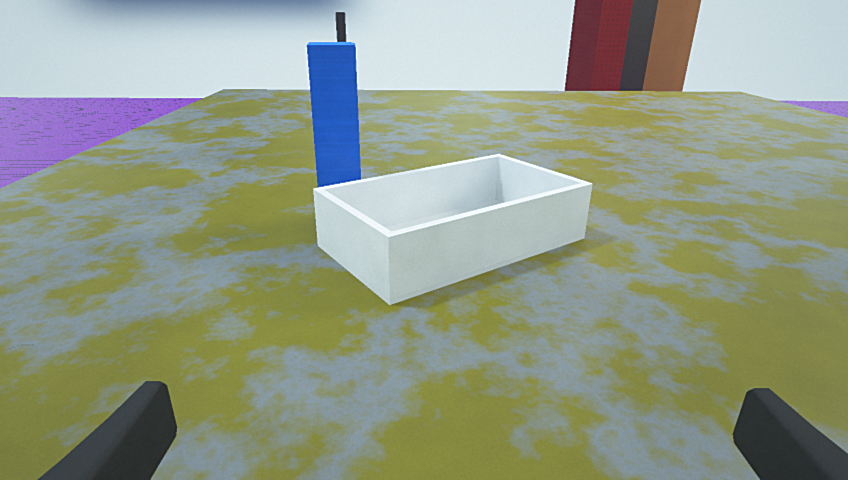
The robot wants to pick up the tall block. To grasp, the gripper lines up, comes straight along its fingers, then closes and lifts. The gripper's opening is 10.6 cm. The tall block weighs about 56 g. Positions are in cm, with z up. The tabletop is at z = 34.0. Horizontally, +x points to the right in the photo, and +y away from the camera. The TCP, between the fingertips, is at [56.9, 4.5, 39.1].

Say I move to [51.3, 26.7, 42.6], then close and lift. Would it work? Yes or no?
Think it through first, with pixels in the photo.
Open fingertips: [237, 73] and [429, 75]
Their height above the table: 8.6 cm
Way in: clear.
The fingers overlap it by 1.9 cm from their tips.
Width at the pads: 2.6 cm
Once gripped, the pads press on it head-on.
Weight: about 56 g
Center of mass: [337, 139]
The pads can hold that.
Answer: Yes
